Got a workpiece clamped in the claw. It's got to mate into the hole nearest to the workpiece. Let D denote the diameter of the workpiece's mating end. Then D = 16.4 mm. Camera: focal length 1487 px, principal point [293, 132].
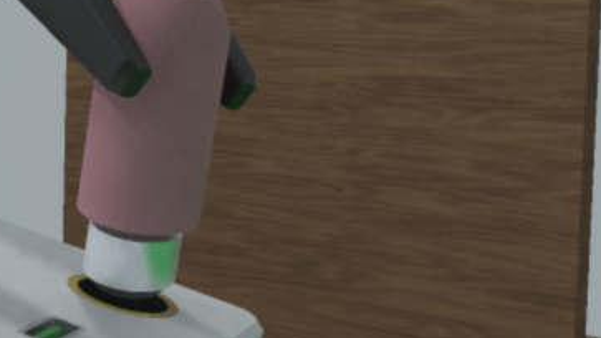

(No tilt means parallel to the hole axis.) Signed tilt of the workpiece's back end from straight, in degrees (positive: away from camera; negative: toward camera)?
-8°

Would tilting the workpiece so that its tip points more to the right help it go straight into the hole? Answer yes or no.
no

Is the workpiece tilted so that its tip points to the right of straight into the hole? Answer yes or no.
yes

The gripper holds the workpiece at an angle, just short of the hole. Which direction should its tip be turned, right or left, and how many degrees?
Left, 7 degrees

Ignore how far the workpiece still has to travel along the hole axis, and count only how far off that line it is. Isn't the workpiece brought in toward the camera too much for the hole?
No

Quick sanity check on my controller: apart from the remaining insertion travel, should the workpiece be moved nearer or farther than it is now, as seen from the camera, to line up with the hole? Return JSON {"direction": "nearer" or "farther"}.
{"direction": "nearer"}

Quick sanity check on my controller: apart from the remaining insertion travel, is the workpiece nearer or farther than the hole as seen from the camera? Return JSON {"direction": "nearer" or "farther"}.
{"direction": "farther"}
